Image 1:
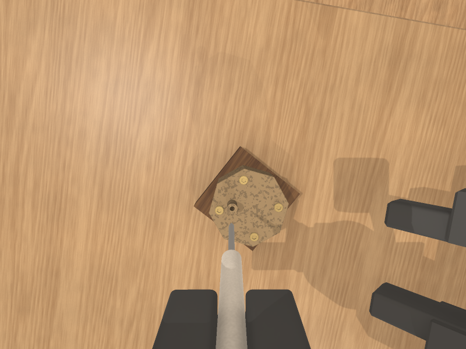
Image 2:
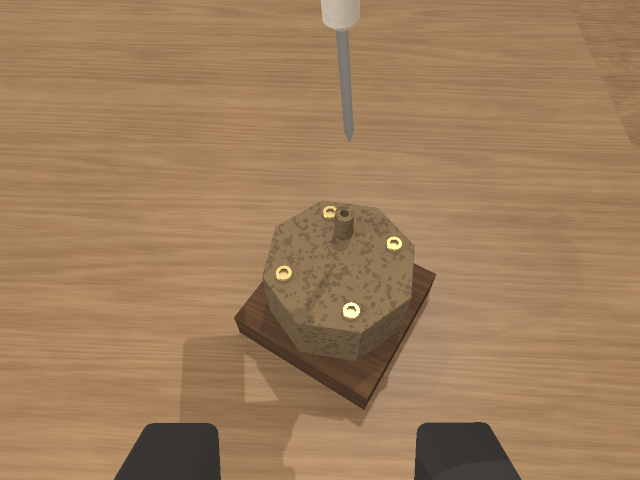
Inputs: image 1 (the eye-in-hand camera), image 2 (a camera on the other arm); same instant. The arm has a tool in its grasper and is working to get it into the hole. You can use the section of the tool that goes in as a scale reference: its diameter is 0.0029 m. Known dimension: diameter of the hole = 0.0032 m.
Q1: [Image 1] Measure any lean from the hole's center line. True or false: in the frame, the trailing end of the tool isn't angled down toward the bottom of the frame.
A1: False
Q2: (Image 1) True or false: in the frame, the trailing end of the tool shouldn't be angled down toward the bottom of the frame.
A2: True
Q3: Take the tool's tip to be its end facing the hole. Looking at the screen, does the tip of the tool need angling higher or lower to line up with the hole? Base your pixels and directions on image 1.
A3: Lower
